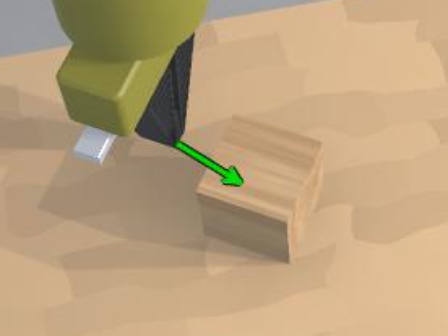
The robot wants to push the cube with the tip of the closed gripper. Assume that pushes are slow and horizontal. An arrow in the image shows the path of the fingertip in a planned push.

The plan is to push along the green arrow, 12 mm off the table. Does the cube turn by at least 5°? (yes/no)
no
